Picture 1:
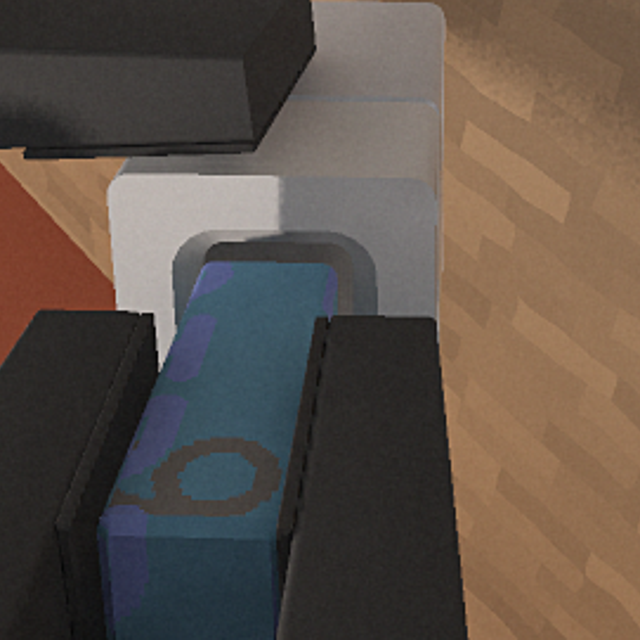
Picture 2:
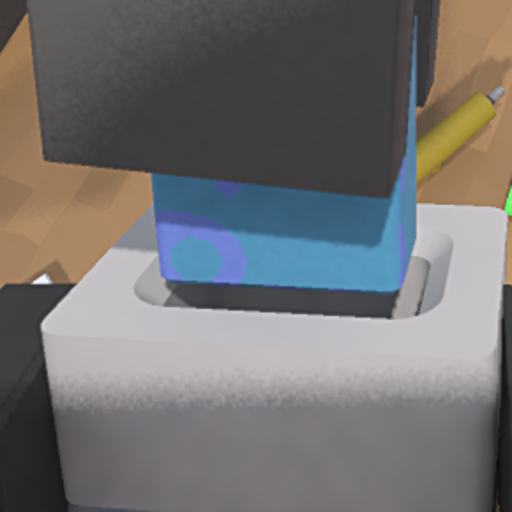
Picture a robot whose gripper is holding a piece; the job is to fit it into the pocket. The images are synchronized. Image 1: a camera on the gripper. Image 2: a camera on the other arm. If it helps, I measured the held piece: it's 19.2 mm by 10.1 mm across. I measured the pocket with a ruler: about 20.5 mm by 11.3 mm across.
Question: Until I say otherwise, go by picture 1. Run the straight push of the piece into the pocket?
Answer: Yes. It's lined up and straight, so push it straight in.
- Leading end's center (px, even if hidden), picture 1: [274, 370]
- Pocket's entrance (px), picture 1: [278, 374]
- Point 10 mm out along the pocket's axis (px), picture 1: [257, 457]
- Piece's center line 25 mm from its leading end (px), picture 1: [210, 618]
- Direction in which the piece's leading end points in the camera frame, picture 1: [0.03, -0.32, 0.95]
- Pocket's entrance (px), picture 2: [301, 262]
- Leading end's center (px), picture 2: [294, 261]
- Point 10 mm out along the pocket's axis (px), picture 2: [295, 149]
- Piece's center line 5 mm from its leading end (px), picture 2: [291, 206]
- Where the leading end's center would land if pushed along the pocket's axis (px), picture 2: [294, 263]
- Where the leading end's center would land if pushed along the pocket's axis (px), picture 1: [274, 368]
